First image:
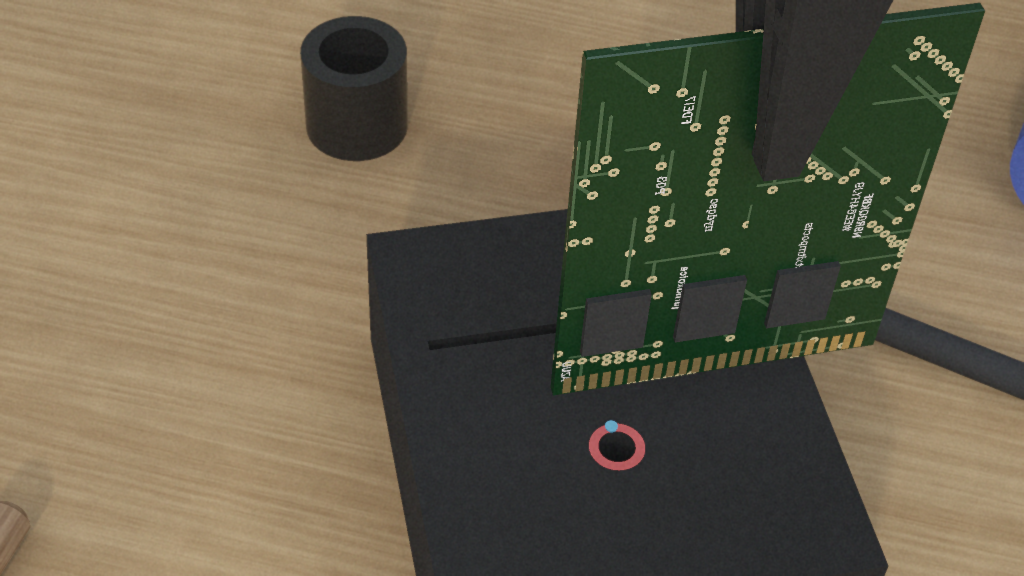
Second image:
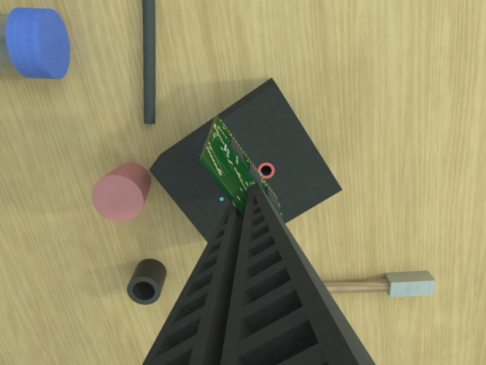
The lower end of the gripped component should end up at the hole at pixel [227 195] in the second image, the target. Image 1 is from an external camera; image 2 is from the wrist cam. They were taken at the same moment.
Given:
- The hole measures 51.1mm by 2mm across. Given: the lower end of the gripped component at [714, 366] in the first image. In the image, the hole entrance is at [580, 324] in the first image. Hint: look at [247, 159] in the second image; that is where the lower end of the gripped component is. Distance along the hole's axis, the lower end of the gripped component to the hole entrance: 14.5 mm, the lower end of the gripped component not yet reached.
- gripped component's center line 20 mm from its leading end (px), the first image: [732, 280]
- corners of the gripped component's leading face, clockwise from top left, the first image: [554, 387], [865, 338], [869, 346], [556, 395]
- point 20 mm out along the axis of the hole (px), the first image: [590, 244]
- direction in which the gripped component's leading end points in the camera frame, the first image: [-0.04, 0.65, 0.76]
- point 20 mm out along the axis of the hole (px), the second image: [225, 210]
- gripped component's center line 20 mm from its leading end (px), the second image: [248, 173]
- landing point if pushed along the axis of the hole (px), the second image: [247, 150]
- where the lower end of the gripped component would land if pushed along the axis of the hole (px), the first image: [701, 422]
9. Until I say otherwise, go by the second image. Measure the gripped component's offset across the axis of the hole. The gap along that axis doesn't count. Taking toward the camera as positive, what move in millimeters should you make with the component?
-25 mm
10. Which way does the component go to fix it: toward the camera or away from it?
Away from the camera, 25 mm.
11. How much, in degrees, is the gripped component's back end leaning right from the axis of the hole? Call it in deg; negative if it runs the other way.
0
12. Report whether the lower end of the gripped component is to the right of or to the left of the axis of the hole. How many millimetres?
9 mm right
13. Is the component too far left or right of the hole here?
right
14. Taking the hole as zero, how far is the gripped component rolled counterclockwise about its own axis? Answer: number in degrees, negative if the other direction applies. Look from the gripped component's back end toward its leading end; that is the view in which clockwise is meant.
+1
